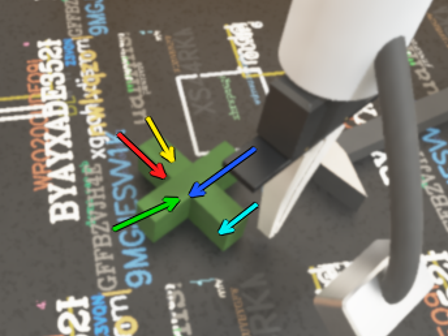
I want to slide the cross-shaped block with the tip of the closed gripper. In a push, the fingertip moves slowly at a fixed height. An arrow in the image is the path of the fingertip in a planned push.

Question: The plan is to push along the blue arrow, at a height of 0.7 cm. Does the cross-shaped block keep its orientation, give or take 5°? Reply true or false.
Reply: true
